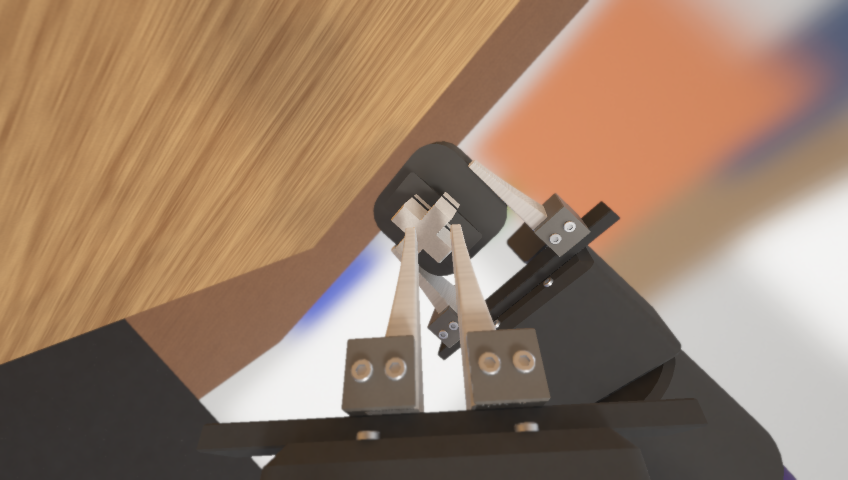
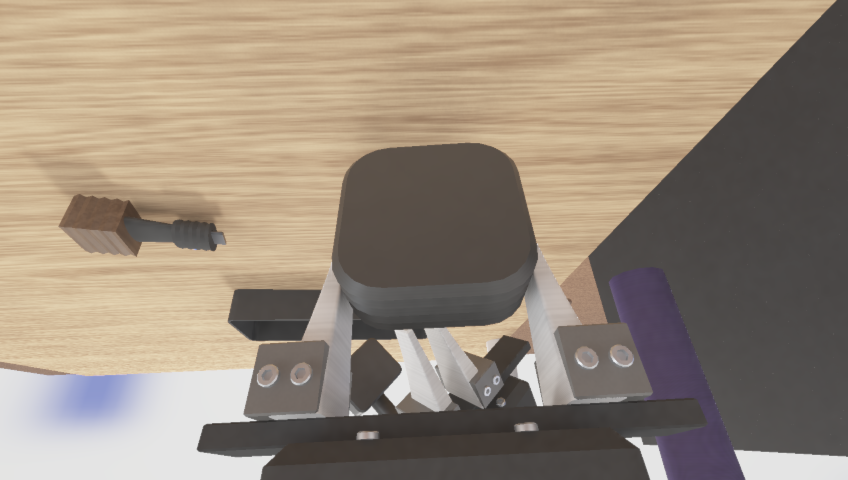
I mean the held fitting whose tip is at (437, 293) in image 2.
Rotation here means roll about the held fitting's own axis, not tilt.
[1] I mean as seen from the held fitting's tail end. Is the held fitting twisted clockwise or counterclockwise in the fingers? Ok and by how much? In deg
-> clockwise, 0.6°
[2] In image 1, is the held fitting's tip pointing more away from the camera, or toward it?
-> toward
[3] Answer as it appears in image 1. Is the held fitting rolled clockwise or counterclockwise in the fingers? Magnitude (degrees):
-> counterclockwise, 0.6°
